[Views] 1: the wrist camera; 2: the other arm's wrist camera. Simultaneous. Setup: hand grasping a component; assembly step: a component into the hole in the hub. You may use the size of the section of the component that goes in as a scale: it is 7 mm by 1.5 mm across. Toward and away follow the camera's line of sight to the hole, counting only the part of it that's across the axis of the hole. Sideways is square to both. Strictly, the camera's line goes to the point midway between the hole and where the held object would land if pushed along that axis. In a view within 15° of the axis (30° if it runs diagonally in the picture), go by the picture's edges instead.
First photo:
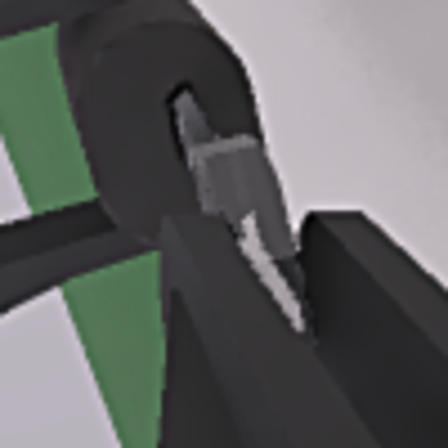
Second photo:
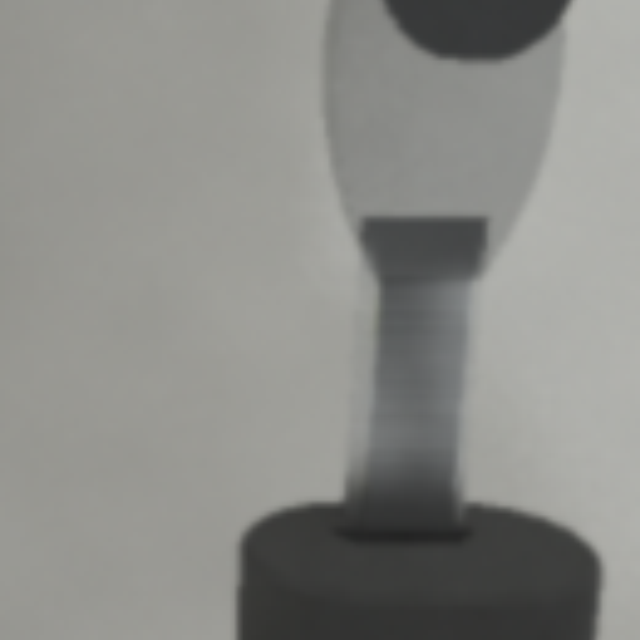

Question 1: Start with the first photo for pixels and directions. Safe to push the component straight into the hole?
Yes. It's lined up and straight, so slide it straight in.
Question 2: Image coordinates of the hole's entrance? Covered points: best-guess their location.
[186, 128]
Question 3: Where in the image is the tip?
[188, 130]
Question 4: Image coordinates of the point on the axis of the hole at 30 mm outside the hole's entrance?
[259, 251]
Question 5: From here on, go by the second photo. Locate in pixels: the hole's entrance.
[404, 535]
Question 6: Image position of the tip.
[405, 524]
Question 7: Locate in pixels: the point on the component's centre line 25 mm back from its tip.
[437, 87]
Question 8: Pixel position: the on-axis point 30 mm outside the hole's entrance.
[440, 3]
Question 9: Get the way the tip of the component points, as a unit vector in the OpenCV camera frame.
[0.00, 0.96, 0.30]
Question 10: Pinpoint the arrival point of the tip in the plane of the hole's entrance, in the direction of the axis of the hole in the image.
[404, 535]
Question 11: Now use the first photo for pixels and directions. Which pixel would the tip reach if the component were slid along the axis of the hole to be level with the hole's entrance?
[186, 128]
